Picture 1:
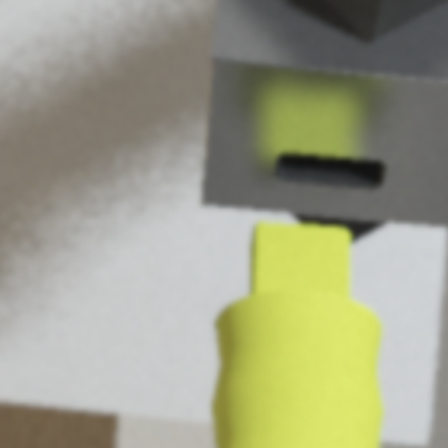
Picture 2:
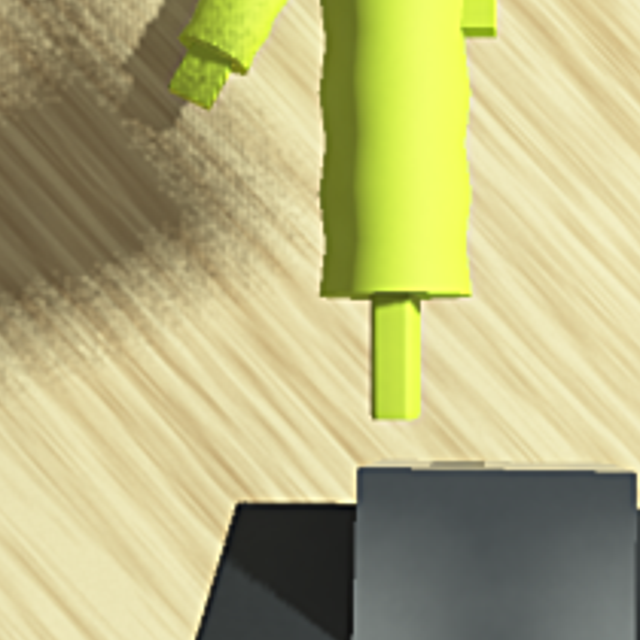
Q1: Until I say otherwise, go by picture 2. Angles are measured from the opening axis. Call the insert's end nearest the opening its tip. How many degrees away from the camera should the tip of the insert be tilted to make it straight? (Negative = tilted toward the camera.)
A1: -2°
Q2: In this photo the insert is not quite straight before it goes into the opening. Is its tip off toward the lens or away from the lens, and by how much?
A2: Away from the lens, 2°
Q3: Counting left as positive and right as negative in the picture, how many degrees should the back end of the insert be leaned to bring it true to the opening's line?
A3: -2°
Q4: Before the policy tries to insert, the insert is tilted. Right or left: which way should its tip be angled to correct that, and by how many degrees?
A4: Left, 2 degrees
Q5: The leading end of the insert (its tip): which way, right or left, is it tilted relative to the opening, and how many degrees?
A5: Right, 2°
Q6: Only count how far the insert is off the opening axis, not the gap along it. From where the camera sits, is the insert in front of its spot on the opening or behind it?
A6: behind
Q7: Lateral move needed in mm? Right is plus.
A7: 4.3 mm
